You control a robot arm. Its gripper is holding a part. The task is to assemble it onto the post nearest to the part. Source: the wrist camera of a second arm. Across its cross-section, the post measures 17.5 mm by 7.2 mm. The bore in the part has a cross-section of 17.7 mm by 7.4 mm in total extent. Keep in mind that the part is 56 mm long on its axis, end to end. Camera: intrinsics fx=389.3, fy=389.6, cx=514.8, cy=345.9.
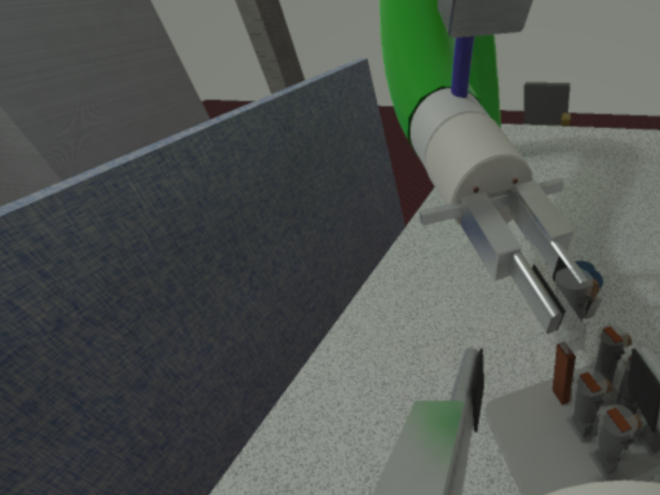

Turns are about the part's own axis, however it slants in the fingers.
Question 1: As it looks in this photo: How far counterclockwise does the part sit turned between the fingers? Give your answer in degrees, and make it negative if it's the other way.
-4

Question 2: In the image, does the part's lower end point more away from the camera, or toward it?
Away
